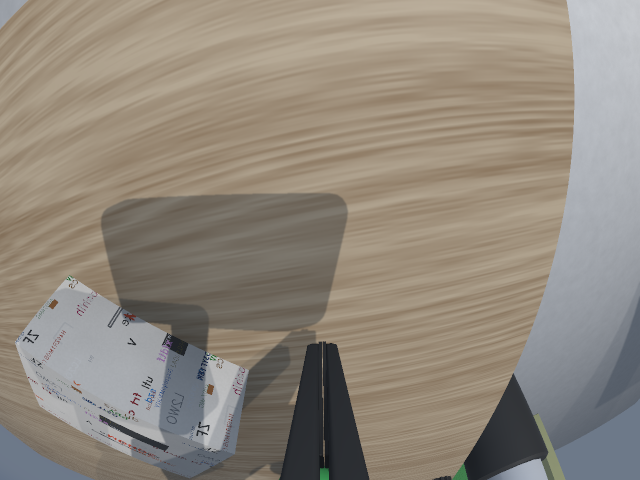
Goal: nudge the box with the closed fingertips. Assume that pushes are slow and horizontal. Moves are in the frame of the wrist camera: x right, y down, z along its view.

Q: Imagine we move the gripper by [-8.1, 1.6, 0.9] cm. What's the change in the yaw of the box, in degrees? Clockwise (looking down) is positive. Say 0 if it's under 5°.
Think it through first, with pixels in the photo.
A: The push goes from [322, 352] to [118, 365].
In the photo, it goes mostly left.
The center of mass is at [128, 395]. Projected to the push's height, it's at [131, 388].
The push's line passes above the center of mass.
Pushing left, above the center of mass, turns it counterclockwise.
Answer: -16

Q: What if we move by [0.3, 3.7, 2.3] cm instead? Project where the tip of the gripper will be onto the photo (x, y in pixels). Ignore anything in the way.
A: [329, 414]
